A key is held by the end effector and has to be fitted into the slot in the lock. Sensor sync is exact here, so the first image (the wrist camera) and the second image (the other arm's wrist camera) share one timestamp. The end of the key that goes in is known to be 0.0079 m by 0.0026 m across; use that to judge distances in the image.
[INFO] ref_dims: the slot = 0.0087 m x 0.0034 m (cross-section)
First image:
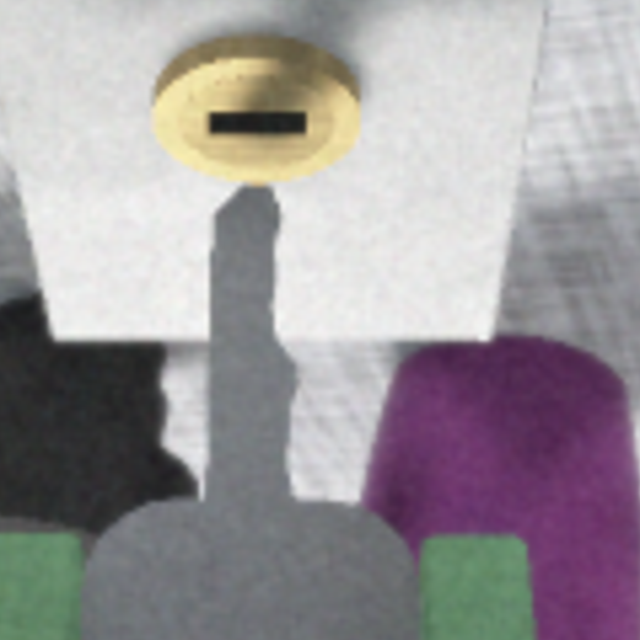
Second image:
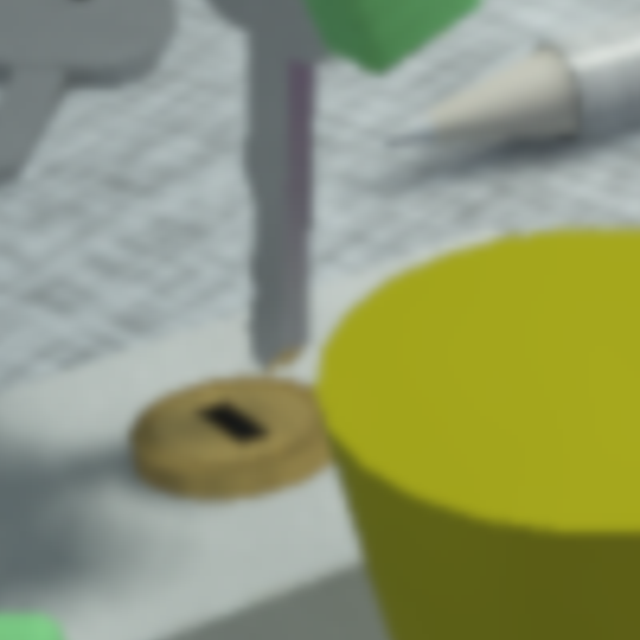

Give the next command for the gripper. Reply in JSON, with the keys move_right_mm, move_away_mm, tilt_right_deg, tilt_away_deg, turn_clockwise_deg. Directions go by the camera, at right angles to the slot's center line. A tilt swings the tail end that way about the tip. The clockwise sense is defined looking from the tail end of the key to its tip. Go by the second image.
{"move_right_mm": -4.1, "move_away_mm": -2.0, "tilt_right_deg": -8, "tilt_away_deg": -4, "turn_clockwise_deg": 0}
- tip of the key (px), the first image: (257, 191)
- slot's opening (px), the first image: (256, 123)
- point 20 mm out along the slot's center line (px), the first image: (253, 313)
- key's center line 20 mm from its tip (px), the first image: (254, 399)
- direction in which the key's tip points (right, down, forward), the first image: [0.02, -0.97, 0.24]
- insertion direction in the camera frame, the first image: [0.02, -0.92, 0.39]
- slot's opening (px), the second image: (233, 423)
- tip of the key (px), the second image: (272, 364)
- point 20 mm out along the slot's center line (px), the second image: (203, 214)
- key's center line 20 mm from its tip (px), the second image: (277, 146)
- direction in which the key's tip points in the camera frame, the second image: [-0.08, 0.88, 0.47]
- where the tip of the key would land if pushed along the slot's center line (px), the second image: (277, 407)
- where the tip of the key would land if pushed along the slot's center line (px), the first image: (258, 153)
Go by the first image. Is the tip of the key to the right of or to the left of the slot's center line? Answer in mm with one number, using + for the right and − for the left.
+0.2
